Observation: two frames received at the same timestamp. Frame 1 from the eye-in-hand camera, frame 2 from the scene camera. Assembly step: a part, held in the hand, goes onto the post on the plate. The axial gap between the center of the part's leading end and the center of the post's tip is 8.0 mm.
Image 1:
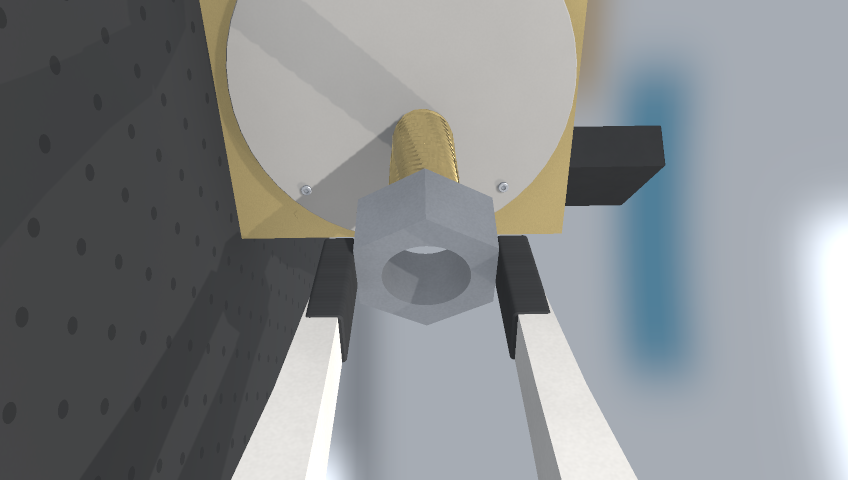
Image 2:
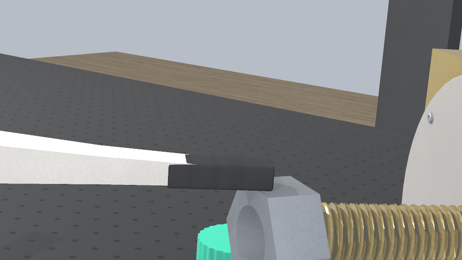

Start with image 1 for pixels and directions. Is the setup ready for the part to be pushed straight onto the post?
Not yet. Swing the part's back end 16 degrees nearer to the camera, pivoting on its leading end. Move the part 1.9 mm nearer to the camera. Then guide it straight on.
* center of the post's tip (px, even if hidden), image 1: x=424, y=207
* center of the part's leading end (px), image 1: x=425, y=225
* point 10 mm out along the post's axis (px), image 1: x=425, y=223
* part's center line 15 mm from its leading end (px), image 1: x=426, y=262
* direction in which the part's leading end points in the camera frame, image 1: [-0.01, -0.71, 0.70]
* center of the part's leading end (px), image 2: x=300, y=234
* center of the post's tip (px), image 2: x=320, y=233
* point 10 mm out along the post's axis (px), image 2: x=294, y=233
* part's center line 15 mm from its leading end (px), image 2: x=263, y=238
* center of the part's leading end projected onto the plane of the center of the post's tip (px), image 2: x=322, y=235
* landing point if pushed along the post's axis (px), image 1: x=425, y=213
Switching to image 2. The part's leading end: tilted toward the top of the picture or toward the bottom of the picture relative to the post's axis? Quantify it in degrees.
6 degrees up
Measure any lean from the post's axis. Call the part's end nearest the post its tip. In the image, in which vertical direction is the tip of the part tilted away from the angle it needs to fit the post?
Up
